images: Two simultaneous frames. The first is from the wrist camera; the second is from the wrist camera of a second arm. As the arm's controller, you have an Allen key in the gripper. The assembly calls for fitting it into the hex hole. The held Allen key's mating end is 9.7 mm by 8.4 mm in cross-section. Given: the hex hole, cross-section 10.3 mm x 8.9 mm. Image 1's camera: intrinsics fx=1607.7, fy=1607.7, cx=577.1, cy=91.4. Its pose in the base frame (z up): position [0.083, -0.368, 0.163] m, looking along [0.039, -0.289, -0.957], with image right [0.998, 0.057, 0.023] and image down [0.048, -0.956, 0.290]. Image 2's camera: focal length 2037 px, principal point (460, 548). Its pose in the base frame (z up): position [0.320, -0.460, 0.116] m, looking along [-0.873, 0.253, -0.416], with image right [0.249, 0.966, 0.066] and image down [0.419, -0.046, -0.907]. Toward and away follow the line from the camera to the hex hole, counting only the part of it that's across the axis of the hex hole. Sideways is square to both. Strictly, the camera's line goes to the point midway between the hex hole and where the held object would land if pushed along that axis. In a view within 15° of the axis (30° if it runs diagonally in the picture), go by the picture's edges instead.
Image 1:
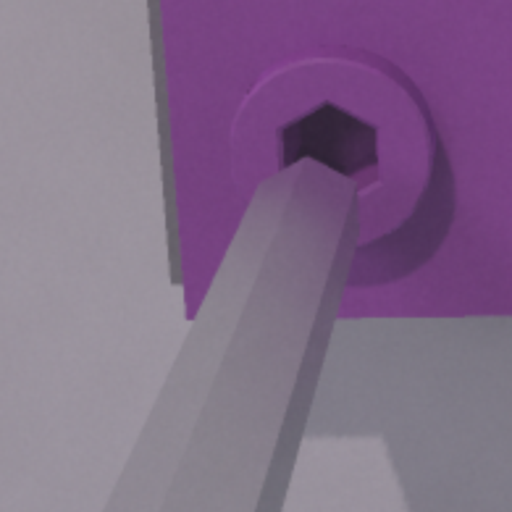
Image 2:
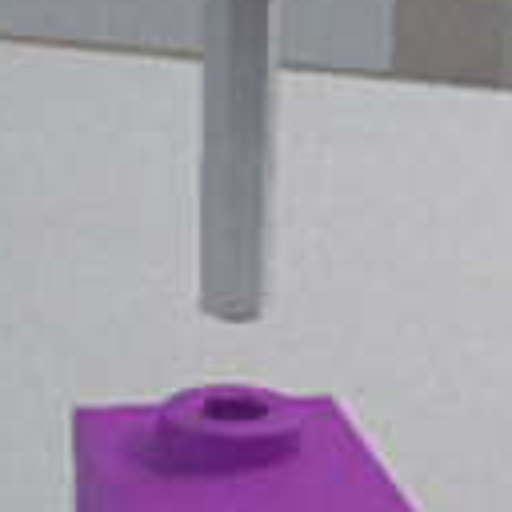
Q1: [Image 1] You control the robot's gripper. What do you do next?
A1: It's lined up and straight, so guide it straight in.
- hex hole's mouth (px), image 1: (329, 156)
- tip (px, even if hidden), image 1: (310, 206)
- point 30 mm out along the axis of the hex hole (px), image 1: (281, 284)
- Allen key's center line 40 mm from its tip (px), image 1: (225, 432)
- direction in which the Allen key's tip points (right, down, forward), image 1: [-0.02, -0.29, 0.96]
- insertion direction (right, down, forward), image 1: [-0.02, -0.29, 0.96]
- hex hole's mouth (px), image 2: (232, 408)
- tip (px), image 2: (235, 312)
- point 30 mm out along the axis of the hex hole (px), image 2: (236, 188)
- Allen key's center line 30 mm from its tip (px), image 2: (240, 83)
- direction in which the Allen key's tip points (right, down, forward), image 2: [-0.07, 0.91, 0.42]
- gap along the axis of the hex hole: 13 mm
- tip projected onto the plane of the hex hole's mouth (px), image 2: (233, 408)
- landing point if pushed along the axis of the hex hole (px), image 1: (329, 155)
